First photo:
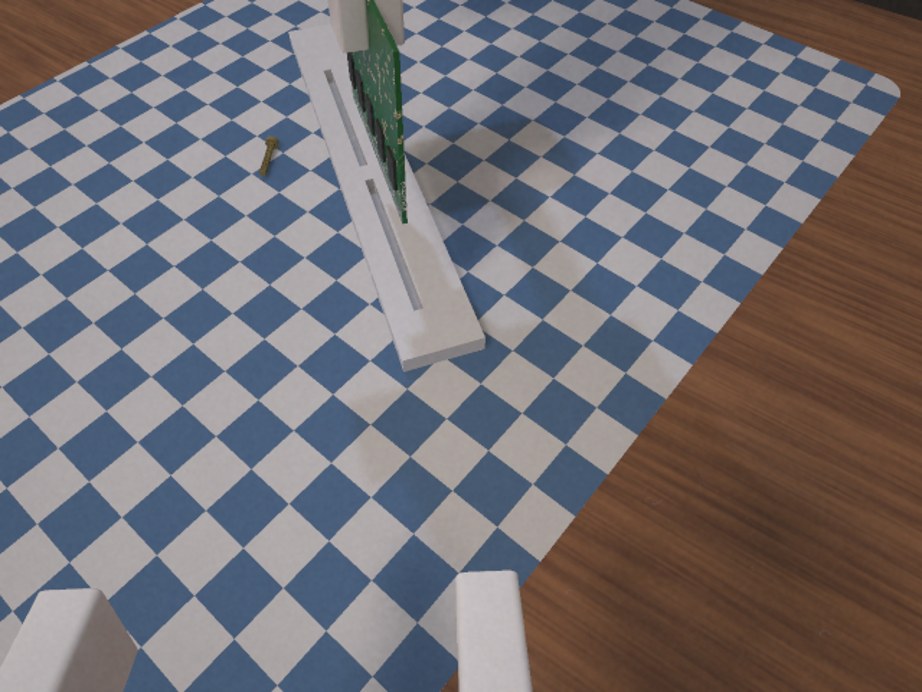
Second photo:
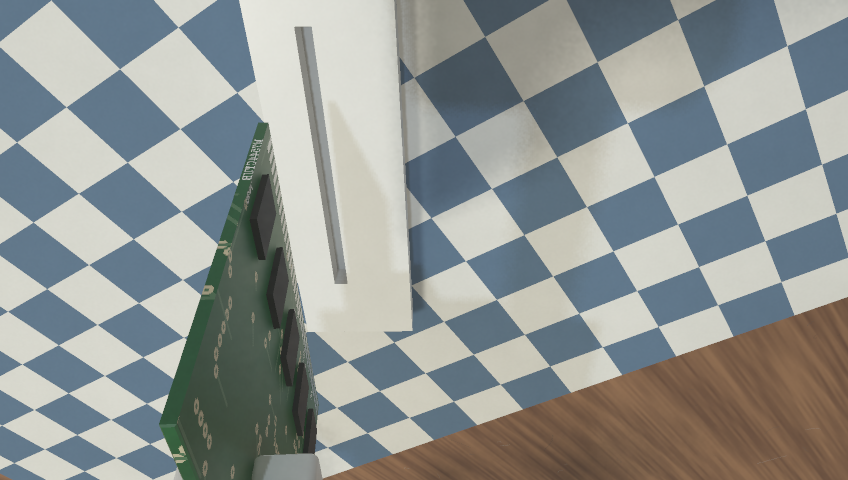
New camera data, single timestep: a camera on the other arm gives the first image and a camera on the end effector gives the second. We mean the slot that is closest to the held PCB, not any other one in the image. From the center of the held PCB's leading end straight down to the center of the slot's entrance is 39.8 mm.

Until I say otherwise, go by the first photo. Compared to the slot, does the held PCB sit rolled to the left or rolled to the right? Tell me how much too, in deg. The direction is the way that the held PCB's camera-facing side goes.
left, 1 degree

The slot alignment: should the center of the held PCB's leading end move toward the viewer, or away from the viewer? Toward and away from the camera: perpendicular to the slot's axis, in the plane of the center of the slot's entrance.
toward

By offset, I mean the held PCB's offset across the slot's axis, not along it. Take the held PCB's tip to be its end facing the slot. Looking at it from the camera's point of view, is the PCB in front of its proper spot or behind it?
behind

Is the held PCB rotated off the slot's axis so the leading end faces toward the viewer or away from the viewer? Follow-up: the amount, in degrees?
toward, 2 degrees

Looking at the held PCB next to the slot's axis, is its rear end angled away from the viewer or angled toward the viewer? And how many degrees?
away, 2 degrees

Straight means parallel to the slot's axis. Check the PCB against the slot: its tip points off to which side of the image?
Left
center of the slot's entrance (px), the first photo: [391, 239]
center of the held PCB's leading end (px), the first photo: [378, 155]
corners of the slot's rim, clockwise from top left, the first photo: [364, 180], [373, 178], [423, 308], [413, 310]
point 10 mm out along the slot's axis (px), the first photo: [389, 221]
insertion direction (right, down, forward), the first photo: [0.00, 0.55, 0.84]
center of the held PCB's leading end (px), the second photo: [293, 287]
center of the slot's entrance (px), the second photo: [324, 174]
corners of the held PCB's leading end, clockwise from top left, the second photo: [259, 130], [270, 129], [318, 399], [311, 400]
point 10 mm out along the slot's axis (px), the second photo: [319, 200]
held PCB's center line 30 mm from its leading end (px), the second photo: [271, 420]
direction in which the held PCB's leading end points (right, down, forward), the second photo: [-0.05, -0.62, 0.78]
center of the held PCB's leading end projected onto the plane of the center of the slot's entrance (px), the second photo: [321, 168]
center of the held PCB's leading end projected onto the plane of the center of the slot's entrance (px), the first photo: [389, 236]

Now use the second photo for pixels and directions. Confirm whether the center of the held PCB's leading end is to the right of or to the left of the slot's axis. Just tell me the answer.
left

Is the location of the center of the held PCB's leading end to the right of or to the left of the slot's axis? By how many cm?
left, 0.11 cm

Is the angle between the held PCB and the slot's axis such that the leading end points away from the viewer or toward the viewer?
away
